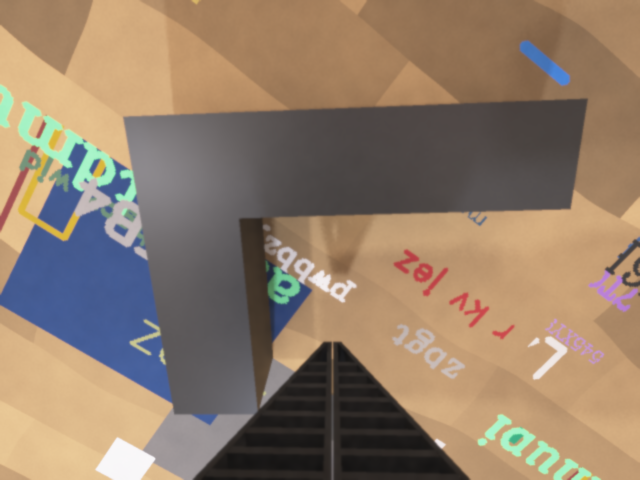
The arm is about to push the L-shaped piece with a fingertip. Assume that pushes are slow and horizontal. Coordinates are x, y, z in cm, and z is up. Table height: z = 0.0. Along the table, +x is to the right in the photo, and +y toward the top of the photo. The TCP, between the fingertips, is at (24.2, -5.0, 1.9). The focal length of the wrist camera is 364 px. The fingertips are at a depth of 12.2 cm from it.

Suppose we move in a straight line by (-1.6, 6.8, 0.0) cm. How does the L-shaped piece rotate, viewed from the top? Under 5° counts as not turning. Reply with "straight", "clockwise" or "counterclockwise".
straight

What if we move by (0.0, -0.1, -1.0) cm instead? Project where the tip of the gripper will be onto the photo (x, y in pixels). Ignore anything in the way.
(332, 342)

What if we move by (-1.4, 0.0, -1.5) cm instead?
(295, 331)
